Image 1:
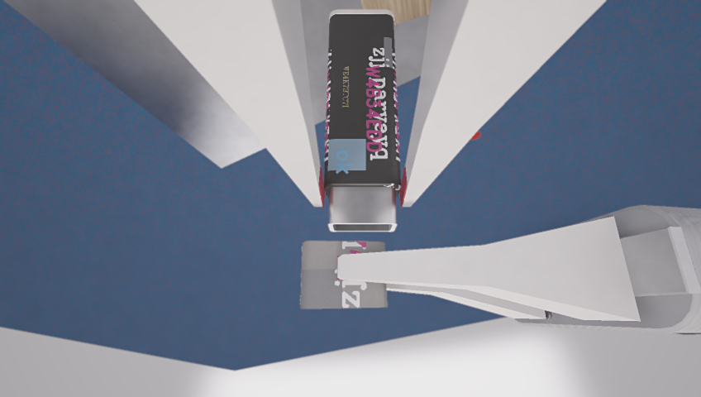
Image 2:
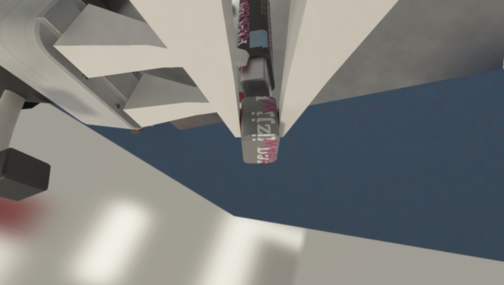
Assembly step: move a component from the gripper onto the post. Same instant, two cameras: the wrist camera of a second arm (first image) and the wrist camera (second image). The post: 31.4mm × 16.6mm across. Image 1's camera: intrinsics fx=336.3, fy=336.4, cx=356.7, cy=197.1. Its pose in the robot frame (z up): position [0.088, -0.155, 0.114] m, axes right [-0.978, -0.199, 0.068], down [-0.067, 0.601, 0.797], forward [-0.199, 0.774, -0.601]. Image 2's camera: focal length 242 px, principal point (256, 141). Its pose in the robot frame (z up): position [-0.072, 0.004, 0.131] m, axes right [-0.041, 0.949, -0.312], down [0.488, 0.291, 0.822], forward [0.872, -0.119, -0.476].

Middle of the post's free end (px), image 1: (362, 227)
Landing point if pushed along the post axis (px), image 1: (342, 227)
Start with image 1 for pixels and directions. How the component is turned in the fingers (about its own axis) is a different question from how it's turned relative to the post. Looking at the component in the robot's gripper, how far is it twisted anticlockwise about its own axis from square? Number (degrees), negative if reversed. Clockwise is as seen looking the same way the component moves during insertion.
0
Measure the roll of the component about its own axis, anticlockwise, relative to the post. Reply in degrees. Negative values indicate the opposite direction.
-10
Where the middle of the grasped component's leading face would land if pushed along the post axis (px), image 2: (258, 104)
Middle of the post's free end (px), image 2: (257, 95)
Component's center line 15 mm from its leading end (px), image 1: (342, 277)
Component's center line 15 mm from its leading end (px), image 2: (259, 132)
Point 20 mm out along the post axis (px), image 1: (362, 270)
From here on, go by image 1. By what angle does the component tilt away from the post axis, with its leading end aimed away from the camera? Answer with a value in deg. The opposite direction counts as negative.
-2
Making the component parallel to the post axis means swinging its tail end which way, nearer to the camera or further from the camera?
Nearer
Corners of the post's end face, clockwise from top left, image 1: (327, 223), (397, 223), (393, 231), (330, 231)
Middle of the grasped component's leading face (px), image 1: (342, 244)
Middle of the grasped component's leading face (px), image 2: (258, 114)
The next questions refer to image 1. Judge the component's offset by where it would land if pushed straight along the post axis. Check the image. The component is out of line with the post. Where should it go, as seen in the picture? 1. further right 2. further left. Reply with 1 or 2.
1
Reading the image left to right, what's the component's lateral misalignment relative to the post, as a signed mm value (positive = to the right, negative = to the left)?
-9 mm
